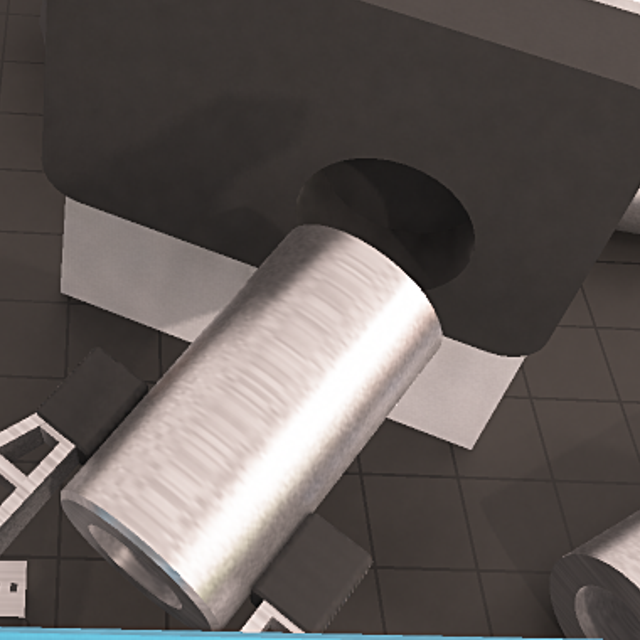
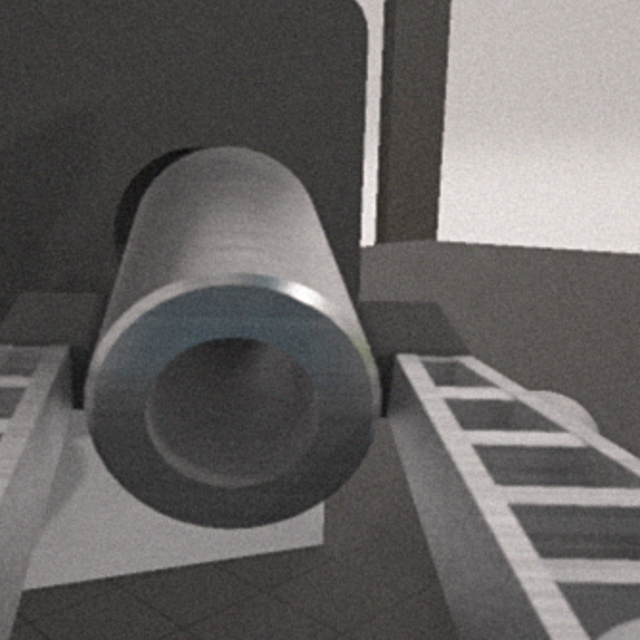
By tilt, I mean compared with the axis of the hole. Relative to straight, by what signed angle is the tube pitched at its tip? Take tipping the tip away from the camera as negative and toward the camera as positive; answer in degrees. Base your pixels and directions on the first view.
+14°

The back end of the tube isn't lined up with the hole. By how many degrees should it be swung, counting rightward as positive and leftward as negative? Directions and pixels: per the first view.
+17°
